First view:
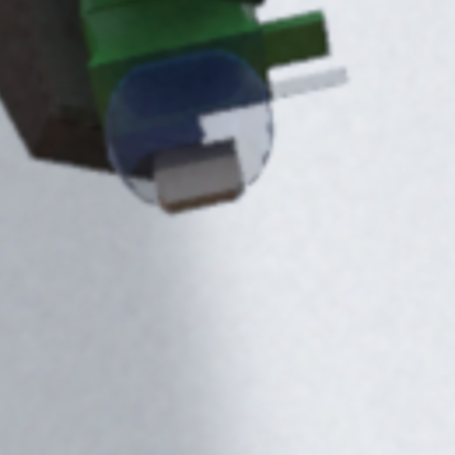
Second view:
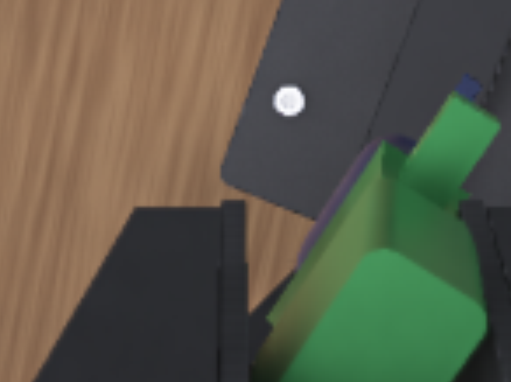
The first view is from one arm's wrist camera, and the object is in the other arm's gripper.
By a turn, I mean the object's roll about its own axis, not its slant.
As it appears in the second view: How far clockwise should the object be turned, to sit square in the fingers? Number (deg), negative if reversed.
-31.7
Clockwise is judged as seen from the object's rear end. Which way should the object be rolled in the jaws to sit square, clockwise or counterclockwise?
Counterclockwise
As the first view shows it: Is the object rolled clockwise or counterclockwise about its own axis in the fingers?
Counterclockwise
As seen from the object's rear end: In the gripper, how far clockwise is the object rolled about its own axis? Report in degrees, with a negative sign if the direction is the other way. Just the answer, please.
31.7
